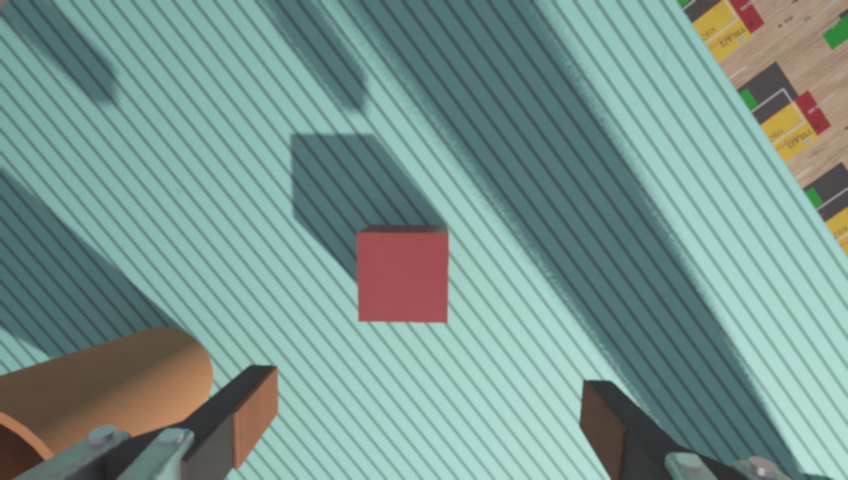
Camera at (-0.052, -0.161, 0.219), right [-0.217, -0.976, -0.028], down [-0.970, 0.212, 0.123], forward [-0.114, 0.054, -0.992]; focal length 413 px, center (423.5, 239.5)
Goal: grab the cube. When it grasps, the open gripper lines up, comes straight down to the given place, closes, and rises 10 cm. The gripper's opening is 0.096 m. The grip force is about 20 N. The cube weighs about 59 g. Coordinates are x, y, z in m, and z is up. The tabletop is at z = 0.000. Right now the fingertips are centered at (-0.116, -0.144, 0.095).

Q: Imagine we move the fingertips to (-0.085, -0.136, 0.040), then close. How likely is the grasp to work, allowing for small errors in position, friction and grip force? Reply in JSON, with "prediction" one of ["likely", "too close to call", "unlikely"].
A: {"prediction": "too close to call"}

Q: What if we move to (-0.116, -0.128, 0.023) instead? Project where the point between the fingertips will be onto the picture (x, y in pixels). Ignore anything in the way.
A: (399, 329)

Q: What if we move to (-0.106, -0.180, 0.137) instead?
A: (583, 422)

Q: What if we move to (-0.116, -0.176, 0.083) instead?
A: (519, 361)

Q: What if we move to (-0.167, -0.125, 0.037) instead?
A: (413, 443)
